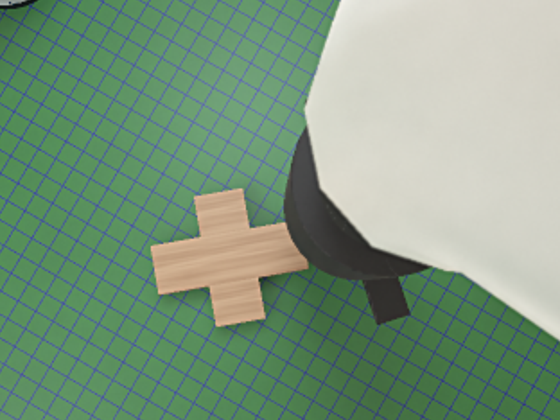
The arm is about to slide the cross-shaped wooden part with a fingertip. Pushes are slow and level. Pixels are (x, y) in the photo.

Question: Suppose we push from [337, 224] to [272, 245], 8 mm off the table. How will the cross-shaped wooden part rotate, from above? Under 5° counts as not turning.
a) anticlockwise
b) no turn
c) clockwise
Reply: b
